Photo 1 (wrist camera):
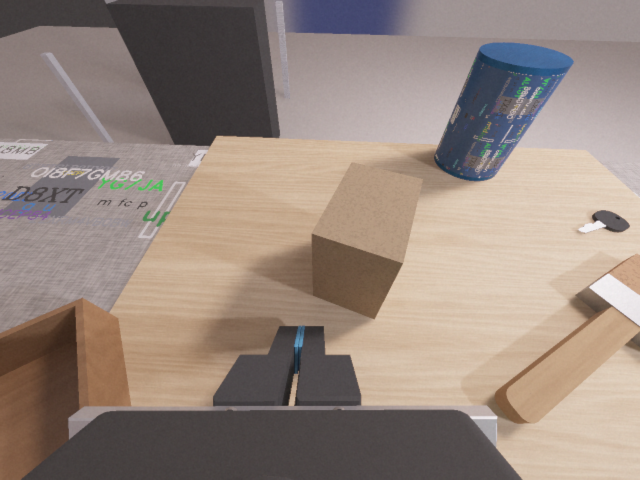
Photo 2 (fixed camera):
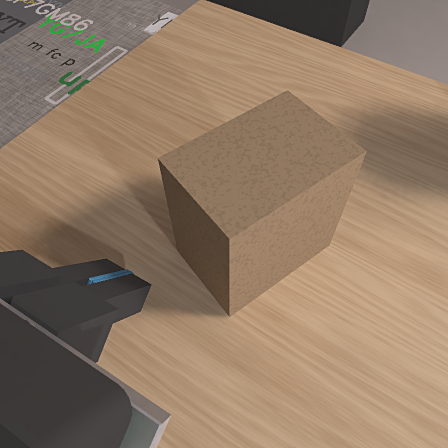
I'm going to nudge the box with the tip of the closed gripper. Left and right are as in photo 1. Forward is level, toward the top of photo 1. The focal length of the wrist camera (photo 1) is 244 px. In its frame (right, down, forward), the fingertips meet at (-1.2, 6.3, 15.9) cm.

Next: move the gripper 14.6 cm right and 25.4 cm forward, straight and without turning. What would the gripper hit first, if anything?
The box

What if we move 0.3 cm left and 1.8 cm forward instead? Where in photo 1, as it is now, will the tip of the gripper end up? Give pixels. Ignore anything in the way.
(298, 309)

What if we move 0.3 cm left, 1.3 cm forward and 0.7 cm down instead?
(298, 320)

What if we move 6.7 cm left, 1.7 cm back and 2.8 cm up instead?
(167, 353)

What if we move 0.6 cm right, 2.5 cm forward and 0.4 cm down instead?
(311, 303)
